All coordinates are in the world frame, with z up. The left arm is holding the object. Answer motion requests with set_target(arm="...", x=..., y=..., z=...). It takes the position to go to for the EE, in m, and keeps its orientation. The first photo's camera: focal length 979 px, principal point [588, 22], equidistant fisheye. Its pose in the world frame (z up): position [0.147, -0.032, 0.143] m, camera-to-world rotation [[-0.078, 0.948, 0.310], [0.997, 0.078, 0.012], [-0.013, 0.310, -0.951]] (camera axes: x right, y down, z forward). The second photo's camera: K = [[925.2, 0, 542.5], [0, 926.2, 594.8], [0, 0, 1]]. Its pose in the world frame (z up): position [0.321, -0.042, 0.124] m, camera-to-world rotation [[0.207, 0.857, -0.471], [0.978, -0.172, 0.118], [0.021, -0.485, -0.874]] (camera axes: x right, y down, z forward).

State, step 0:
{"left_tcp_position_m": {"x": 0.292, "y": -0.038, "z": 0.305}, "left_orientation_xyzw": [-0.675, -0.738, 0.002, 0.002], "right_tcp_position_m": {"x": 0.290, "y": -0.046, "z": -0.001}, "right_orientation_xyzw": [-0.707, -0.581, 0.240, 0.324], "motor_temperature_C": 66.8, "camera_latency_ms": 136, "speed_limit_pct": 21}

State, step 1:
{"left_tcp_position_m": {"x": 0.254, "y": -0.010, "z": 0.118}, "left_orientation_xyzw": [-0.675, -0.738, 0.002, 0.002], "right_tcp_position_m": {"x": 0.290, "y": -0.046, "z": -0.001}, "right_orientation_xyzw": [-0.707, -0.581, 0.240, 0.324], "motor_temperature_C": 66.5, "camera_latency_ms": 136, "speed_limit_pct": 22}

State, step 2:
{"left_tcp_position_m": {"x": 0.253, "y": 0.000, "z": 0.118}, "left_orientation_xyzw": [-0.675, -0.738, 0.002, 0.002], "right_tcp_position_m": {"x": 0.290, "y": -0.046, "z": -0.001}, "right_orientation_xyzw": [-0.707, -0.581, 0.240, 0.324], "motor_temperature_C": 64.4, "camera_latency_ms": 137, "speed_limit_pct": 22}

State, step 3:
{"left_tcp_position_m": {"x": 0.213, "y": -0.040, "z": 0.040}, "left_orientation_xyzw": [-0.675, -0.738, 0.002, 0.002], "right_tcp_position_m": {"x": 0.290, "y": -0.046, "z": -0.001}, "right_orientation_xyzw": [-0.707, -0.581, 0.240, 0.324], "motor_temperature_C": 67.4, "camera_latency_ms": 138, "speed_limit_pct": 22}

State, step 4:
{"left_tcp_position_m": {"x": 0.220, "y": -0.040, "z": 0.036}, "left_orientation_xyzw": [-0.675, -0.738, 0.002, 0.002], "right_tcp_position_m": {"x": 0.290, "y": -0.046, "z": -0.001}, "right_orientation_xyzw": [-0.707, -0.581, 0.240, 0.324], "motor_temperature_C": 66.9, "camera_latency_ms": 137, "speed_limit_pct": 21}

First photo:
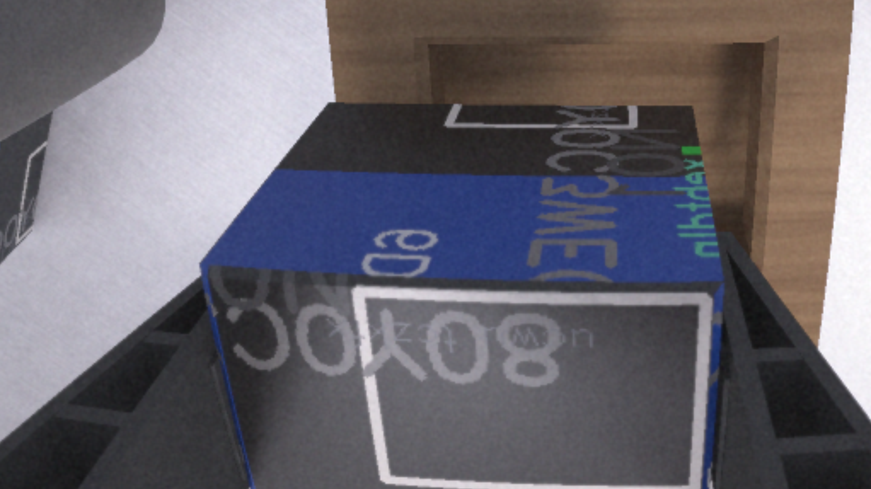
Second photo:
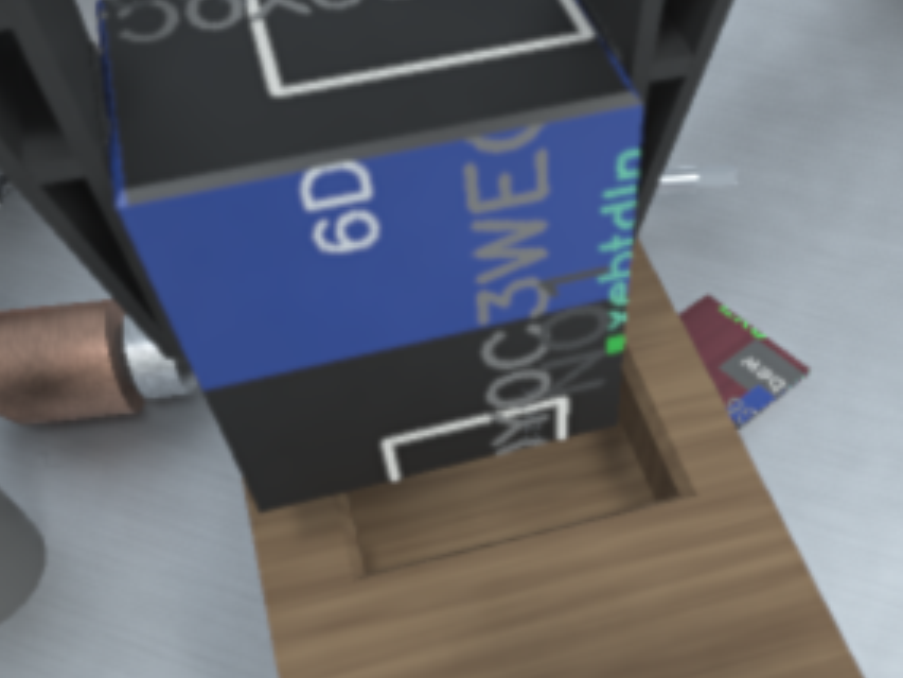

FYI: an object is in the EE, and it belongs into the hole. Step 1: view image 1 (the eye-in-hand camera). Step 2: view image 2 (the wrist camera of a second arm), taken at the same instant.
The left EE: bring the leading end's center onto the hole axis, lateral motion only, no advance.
set_target(arm="left", x=0.218, y=-0.028, z=0.036)
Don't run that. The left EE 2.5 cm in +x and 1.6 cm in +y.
set_target(arm="left", x=0.245, y=-0.024, z=0.036)
